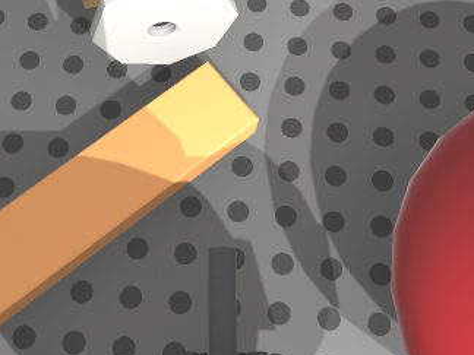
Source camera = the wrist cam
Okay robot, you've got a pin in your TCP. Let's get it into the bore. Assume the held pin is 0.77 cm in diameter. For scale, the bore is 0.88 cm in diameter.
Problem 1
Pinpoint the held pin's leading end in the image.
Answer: (221,249)

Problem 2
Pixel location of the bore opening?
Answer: (162,31)

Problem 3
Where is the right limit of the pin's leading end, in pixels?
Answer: (235,249)

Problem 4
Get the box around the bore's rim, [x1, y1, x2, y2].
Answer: [147, 23, 176, 39]

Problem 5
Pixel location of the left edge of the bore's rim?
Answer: (148,34)

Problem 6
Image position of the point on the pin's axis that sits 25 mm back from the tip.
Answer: (222,343)

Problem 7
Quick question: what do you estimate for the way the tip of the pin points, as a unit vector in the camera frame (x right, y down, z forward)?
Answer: [0.00, -0.97, 0.25]

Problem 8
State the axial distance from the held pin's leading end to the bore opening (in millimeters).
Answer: 69 mm

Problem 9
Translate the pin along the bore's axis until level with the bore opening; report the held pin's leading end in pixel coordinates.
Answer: (174,30)

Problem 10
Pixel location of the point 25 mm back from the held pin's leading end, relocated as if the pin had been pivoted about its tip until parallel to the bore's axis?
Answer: (241,341)

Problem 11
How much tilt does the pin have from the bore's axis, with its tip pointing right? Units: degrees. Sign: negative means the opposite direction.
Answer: 11

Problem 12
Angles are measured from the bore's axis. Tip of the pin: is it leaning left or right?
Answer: Right.

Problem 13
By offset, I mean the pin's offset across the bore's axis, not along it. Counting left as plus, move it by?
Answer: 4 mm

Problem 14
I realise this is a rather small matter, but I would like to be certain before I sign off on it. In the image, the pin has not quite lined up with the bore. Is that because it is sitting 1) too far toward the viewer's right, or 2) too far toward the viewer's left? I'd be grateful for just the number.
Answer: 1

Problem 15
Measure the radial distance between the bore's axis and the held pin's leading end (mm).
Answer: 4 mm
